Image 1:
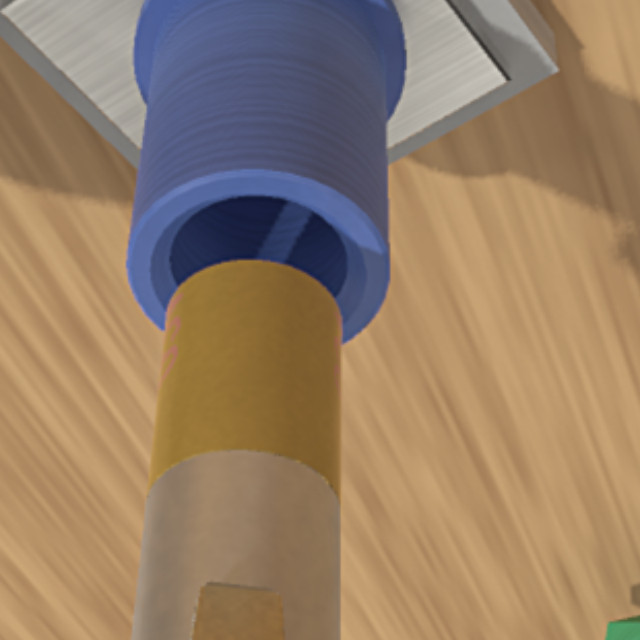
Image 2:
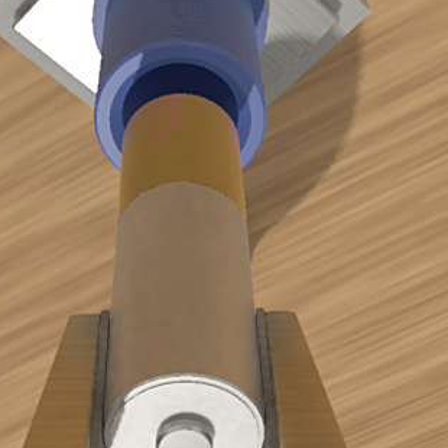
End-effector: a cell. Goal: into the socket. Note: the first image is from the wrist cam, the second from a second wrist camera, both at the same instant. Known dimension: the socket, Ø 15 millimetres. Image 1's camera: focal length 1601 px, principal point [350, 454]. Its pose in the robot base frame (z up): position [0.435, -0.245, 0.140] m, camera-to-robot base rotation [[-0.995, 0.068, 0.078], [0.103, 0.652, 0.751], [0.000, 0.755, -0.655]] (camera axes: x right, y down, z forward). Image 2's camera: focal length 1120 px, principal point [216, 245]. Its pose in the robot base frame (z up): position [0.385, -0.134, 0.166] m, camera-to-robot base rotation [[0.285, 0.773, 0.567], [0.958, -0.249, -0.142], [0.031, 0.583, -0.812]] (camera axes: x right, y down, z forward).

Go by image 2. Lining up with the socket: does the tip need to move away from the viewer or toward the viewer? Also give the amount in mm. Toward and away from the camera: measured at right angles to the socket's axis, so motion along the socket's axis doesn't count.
0 mm
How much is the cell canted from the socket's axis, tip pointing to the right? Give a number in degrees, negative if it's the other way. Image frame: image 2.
-0.1
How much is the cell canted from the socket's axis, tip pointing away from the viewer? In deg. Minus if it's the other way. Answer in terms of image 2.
0.0
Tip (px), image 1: [254, 322]
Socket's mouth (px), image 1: [258, 276]
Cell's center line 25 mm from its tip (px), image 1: [240, 569]
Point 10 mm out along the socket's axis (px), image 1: [253, 362]
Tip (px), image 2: [180, 144]
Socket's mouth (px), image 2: [180, 121]
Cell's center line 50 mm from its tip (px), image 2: [184, 437]
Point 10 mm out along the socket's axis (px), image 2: [180, 162]
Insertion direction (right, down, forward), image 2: [-0.03, -0.58, 0.81]
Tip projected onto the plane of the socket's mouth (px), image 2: [180, 122]
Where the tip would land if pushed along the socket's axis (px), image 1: [257, 276]
